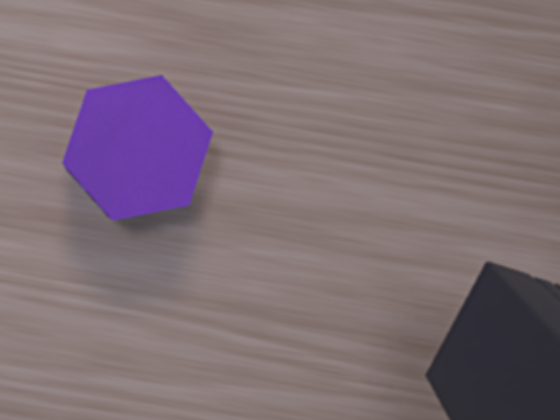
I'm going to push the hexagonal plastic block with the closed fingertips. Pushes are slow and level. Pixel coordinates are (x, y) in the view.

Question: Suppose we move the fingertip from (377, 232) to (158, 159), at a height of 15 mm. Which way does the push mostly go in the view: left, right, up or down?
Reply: left

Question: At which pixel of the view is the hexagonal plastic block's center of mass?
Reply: (133, 151)

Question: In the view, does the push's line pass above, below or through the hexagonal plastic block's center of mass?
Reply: Through it

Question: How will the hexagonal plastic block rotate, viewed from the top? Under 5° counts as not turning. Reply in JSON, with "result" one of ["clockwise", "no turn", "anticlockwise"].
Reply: {"result": "no turn"}
